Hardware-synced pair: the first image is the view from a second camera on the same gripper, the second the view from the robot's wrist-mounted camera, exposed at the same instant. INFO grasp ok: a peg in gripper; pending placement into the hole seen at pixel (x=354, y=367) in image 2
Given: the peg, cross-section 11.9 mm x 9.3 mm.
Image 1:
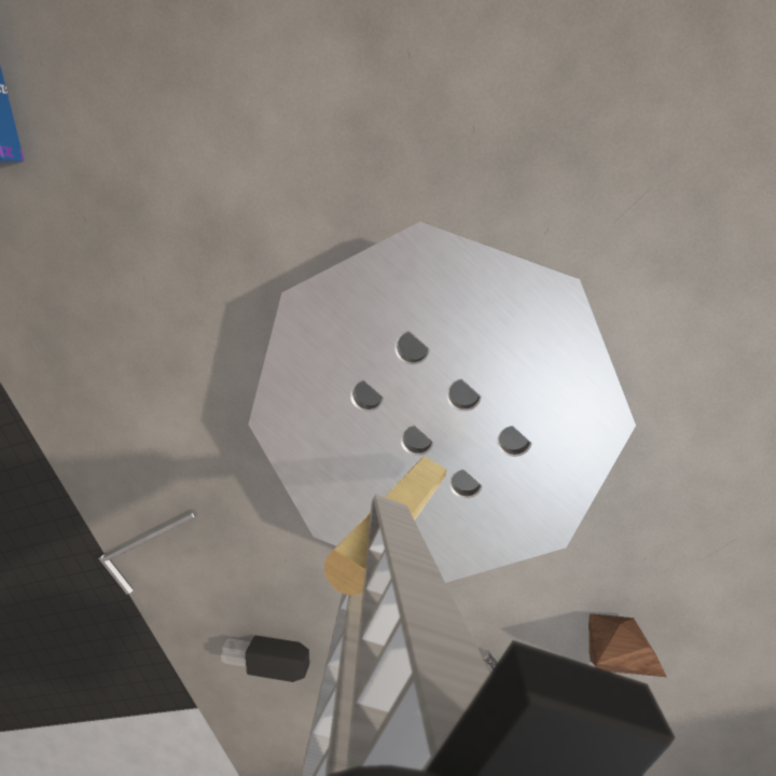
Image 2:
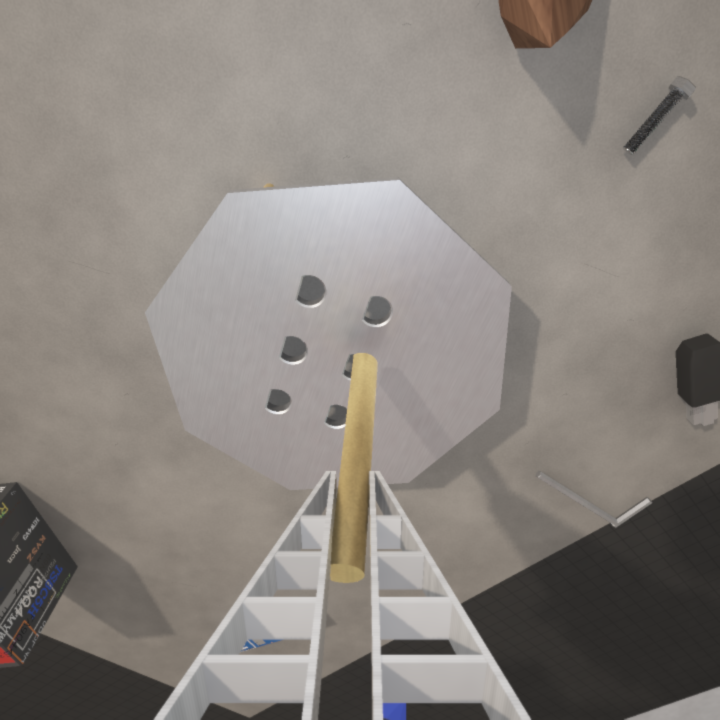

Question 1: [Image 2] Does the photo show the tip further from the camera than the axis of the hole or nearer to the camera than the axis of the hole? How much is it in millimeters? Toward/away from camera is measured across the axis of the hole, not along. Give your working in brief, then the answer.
Image 2: tip at [362, 364], hole at [354, 367]
Image 1: tip at [431, 469], hole at [417, 440]
Let g be the gap along the axis, d the offset away from image 2's camera, and s the offset to the right in image 2
s ≈ 3.2 mm
In image 2 it looks -1.5 mm out along the axis: 0.53 g + 0.85 d - 0.01 s = -1.5
In image 1 it looks 8.5 mm across the axis (right is positive): -0.99 d - 0.15 s = 8.5
Solving: g = 11.8 mm, d = -9.1 mm
=> 9.1 mm nearer

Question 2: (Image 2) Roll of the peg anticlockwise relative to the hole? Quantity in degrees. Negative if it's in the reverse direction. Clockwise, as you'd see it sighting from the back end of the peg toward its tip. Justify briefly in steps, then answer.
Across its tip, its midline runs from [350, 363] to [374, 364]
Matched to the hole, that would run from [351, 360] to [373, 367]
So it's rolled about 19° anticlockwise
=> 19

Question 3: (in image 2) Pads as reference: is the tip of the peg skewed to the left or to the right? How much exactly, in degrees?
4° right

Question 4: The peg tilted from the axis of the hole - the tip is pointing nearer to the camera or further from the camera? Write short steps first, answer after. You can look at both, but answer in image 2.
If it were straight, the peg would be seen about 31° from end-on
It's seen about 44° from end-on
Its back end leans 44 - 31 = 13° further from the camera, so its tip points nearer to the camera
=> Nearer

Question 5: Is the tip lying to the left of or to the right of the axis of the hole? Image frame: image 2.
Right

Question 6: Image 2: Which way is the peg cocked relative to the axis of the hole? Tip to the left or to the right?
Right

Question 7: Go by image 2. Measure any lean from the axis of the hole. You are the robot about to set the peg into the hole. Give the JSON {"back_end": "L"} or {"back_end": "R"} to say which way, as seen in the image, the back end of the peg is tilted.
{"back_end": "L"}
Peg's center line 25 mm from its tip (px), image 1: [413, 491]
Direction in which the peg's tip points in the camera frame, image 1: [0.32, -0.15, 0.94]
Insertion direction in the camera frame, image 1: [0.16, -0.32, 0.93]
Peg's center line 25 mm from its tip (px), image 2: [357, 412]
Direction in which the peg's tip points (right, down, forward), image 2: [0.06, -0.69, 0.73]
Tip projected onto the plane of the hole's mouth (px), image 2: [362, 348]
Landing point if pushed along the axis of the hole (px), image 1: [434, 456]
